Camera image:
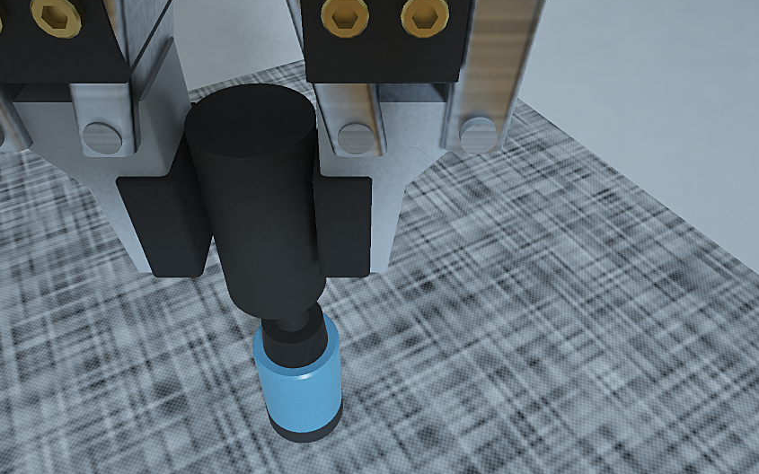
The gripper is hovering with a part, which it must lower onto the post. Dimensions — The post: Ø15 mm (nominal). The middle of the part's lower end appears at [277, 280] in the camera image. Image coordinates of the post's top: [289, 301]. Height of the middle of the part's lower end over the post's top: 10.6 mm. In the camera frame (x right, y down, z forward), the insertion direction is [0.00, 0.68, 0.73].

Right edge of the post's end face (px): [300, 299]
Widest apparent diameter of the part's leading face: 99 px
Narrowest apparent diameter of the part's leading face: 74 px
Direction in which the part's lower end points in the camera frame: [0.00, 0.69, 0.72]
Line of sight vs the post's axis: 38°
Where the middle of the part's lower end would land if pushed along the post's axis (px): [282, 312]
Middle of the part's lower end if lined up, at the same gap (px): [285, 268]
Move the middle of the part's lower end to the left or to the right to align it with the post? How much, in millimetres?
Right, 1.8 mm
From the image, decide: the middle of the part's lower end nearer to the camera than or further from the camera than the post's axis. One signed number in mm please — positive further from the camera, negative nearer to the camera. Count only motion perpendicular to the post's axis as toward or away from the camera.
-2.6
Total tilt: 1°
